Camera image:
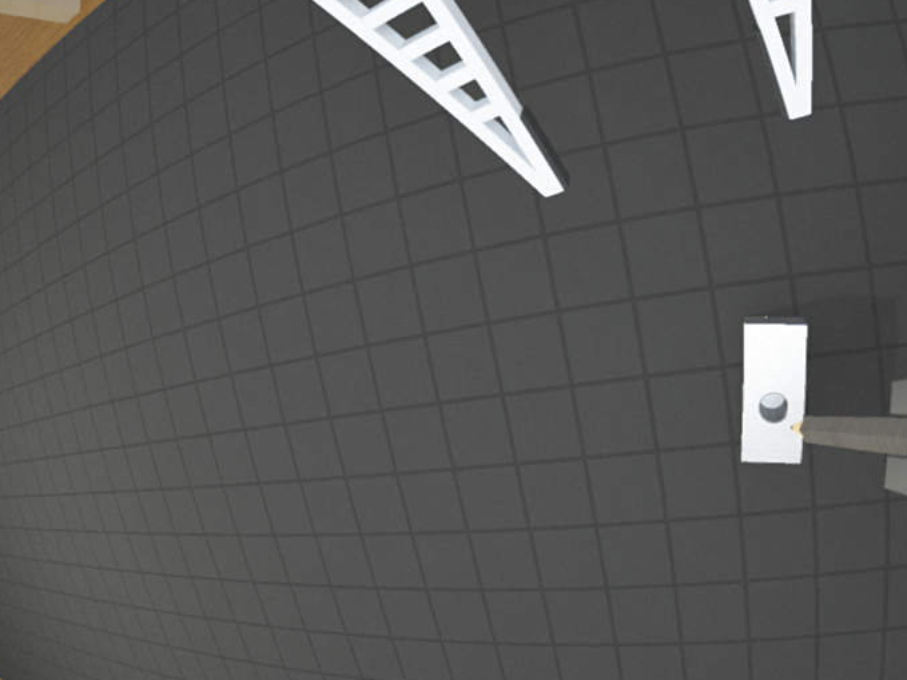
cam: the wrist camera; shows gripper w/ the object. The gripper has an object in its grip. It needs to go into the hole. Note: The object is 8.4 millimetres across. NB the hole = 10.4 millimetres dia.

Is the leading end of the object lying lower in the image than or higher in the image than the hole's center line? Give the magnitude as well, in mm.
Higher, 1 mm
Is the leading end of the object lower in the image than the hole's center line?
No
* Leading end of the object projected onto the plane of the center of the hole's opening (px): (786, 405)
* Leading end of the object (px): (791, 427)
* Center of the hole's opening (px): (773, 408)
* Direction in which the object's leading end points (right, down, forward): [0.08, 0.00, 1.00]
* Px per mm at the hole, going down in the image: 2.8
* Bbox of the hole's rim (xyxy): [759, 393, 788, 422]
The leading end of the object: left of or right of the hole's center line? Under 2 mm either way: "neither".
Right
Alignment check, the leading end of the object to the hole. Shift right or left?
Left
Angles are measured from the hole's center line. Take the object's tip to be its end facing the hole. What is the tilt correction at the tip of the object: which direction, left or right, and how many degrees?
Right, 13°
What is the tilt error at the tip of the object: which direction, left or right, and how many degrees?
Left, 13°
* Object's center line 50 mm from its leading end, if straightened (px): (803, 483)
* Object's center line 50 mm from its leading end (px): (854, 432)
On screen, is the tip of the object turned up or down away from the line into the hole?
down
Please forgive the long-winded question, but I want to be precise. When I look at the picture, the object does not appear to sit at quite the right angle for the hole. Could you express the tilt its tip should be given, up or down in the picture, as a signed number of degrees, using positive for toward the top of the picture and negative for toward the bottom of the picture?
+15°
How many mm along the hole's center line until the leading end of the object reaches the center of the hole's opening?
Unclear when looking along the axis: about 23 to 47 mm. A side view would settle it.
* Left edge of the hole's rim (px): (759, 406)
